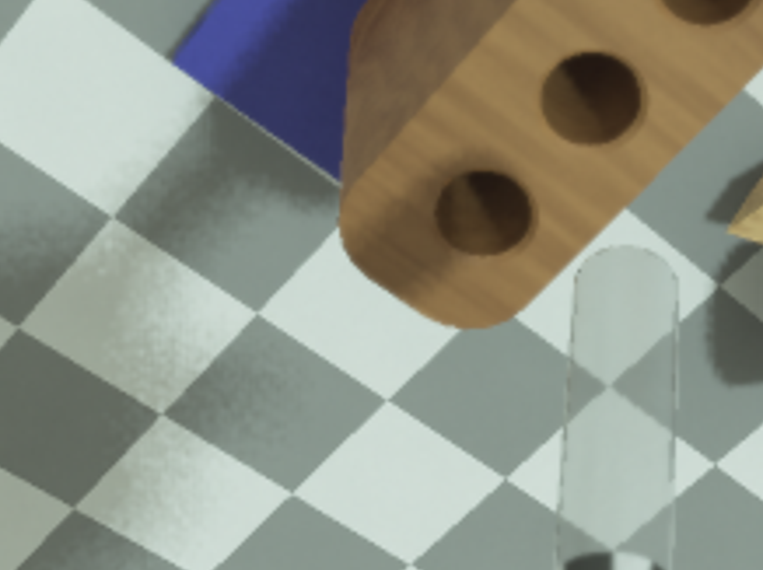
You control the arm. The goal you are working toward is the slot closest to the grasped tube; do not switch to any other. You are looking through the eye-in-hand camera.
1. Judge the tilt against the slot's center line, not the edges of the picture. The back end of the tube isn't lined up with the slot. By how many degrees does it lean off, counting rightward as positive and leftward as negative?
-9°
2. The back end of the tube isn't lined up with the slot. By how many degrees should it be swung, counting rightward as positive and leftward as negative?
+9°
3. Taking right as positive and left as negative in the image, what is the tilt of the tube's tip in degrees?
9°
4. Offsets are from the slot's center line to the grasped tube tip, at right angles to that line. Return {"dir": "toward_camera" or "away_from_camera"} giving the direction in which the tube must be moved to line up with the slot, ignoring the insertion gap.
{"dir": "toward_camera"}
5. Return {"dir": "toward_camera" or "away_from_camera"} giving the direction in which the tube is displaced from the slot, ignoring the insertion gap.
{"dir": "away_from_camera"}
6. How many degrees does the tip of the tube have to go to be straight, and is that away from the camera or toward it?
12°, away from the camera
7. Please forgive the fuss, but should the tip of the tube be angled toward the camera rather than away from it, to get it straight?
No
